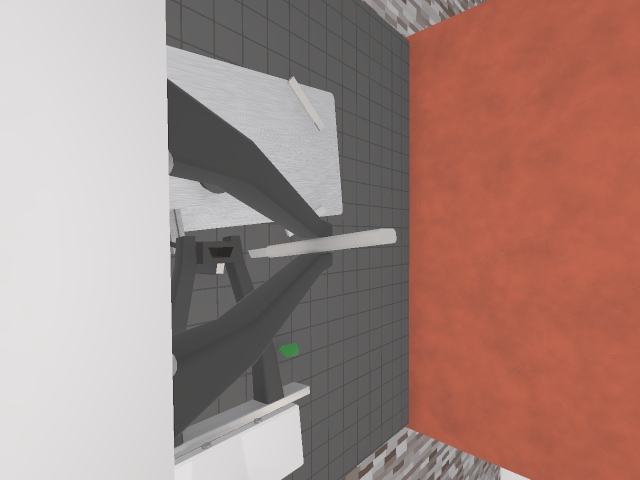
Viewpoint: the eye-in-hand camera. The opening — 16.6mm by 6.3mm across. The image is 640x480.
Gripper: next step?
Tilt the held component's tail end 7 degrees down in the image and 2 degrees towards the camera, pivoting on its tip. Shift the held component 12 mm towards the camera. Then guide it straight in.
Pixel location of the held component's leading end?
(257, 253)
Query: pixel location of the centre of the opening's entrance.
(221, 252)
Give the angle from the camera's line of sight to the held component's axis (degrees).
38
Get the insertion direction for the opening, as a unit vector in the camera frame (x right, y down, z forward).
[-0.73, -0.01, 0.68]
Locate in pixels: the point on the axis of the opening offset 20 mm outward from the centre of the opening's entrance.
(240, 253)
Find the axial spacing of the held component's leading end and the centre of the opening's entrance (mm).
19
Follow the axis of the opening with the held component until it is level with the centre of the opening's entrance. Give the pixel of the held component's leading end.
(239, 252)
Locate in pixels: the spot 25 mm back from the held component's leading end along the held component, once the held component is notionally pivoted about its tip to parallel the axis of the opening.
(285, 255)
